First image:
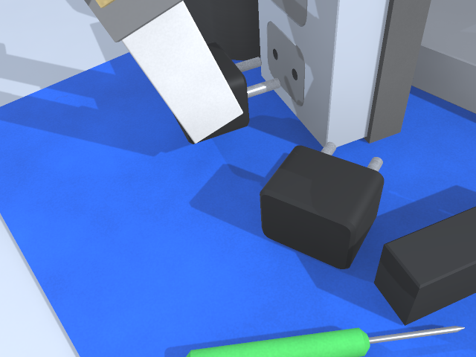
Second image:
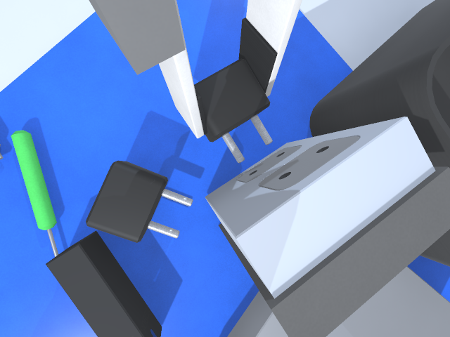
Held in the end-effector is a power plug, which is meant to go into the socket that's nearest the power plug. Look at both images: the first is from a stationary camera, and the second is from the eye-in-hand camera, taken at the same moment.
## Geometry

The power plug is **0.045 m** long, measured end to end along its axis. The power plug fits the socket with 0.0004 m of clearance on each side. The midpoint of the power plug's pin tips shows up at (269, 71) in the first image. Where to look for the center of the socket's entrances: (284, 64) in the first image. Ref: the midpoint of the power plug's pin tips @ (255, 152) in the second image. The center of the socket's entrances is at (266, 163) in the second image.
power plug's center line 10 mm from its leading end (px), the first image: (248, 78)
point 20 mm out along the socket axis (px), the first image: (244, 76)
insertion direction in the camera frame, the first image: [0.92, -0.33, 0.23]
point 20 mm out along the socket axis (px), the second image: (248, 132)
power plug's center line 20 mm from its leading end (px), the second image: (236, 121)
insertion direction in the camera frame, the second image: [0.53, 0.85, 0.09]
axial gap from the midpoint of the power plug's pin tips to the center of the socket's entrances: 9 mm
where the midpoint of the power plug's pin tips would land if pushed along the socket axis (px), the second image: (263, 165)
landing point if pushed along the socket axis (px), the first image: (287, 66)
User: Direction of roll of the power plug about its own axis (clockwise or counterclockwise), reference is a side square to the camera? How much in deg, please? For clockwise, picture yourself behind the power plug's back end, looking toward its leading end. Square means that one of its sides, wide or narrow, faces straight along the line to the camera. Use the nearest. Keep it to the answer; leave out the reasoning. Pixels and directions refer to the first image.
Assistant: 35.8° clockwise
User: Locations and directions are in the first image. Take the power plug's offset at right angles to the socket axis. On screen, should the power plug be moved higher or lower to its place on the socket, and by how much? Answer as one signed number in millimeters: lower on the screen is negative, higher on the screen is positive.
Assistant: +1 mm
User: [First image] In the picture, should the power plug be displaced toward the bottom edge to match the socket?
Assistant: No
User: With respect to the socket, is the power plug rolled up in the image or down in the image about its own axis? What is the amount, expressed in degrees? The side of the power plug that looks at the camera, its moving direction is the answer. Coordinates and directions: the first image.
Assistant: 0.4° down
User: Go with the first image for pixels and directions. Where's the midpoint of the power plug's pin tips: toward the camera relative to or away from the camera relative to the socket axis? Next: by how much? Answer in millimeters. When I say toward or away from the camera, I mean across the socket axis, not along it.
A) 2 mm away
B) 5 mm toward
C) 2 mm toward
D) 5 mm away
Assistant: C
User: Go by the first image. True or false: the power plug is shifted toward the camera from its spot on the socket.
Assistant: True
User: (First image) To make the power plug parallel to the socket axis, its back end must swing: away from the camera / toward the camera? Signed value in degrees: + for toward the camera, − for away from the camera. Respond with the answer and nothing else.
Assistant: 0.1
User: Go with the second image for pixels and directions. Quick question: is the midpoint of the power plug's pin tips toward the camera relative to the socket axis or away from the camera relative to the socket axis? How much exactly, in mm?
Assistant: 1 mm toward
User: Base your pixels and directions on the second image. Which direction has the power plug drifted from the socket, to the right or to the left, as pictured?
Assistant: It has drifted to the left.
